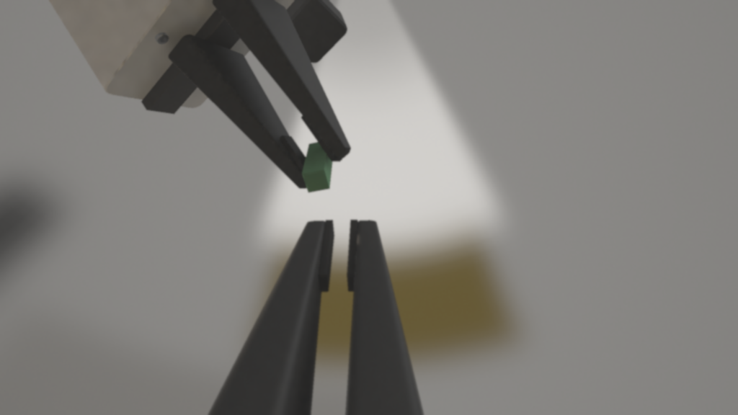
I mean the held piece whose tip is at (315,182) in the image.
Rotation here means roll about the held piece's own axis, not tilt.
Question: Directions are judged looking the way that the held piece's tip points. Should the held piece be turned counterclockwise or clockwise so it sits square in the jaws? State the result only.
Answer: clockwise
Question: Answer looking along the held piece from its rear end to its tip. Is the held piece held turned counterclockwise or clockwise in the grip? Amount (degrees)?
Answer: counterclockwise, 32°
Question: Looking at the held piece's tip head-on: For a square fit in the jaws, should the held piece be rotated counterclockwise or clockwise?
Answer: counterclockwise
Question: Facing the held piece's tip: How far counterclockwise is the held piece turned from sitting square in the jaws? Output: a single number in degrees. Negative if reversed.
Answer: -32
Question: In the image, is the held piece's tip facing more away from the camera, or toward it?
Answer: toward
